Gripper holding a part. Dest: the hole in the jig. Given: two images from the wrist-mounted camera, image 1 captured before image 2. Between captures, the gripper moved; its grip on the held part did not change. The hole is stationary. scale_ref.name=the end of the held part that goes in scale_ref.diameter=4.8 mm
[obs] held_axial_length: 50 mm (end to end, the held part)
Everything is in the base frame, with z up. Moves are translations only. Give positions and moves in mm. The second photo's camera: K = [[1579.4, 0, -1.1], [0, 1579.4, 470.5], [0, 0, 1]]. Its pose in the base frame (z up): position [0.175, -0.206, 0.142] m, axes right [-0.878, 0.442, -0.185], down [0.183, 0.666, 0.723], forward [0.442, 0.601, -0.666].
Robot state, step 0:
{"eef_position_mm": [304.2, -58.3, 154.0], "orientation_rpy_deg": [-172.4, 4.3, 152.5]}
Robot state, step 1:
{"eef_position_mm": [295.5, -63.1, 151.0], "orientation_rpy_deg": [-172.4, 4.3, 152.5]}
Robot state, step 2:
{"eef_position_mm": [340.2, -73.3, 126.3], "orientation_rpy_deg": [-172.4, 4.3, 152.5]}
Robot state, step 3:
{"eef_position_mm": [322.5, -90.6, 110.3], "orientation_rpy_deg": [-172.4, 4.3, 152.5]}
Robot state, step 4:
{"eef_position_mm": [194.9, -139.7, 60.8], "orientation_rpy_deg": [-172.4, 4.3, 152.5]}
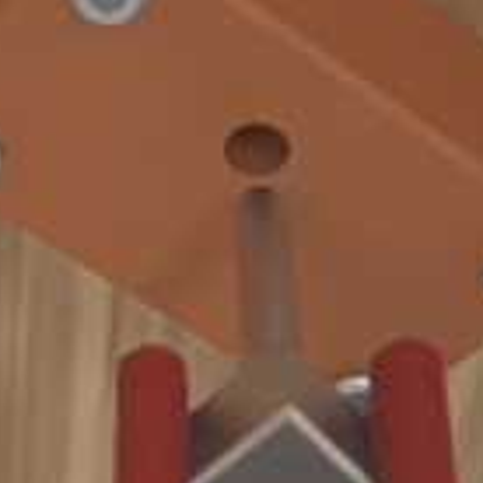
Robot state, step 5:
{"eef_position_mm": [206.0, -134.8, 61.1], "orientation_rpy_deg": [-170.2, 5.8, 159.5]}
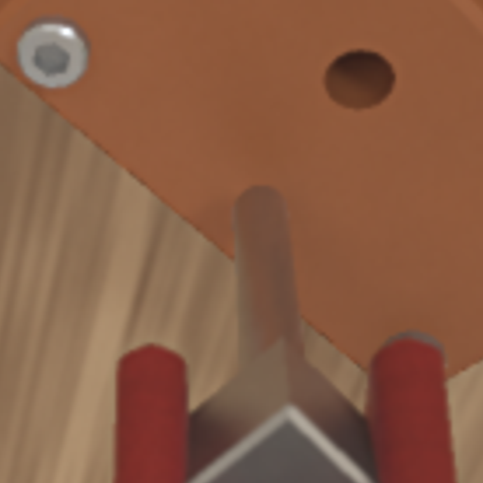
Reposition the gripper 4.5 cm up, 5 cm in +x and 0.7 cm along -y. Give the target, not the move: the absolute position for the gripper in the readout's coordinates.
[256.0, -141.8, 106.1]

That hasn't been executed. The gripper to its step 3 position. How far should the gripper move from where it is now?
[116.5, 44.2, 49.2]

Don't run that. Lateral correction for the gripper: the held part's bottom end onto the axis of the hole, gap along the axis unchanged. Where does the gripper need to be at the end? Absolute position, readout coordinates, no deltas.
[194.8, -141.9, 61.1]
